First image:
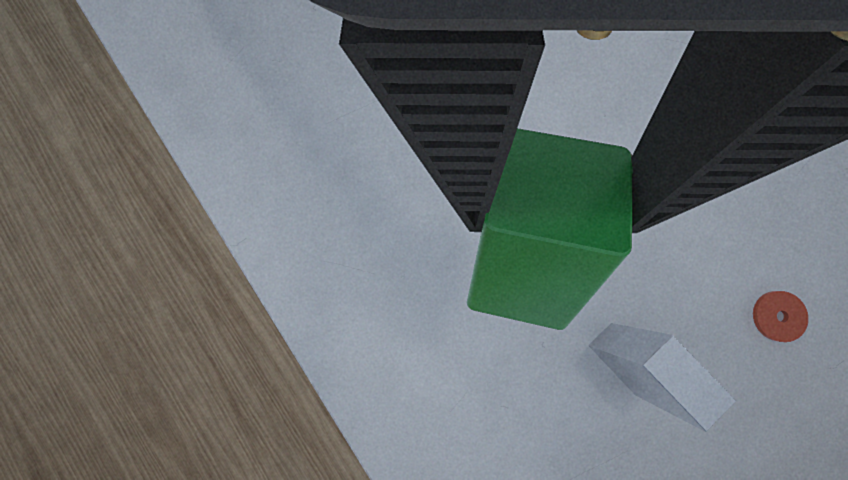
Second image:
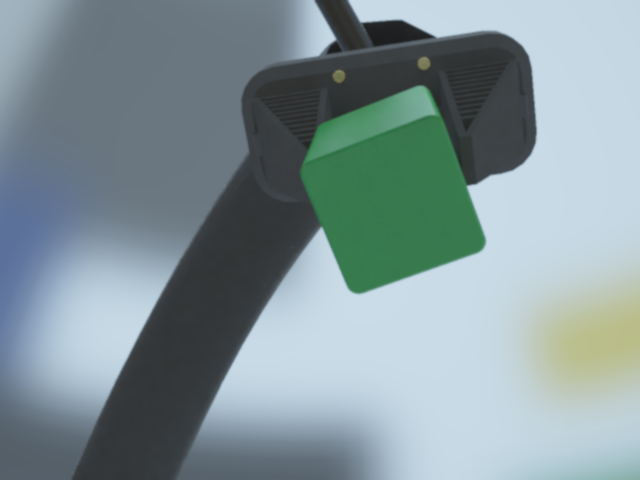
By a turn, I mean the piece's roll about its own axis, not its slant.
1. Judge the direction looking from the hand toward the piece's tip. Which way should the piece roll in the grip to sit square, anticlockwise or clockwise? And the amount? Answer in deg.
13° anticlockwise
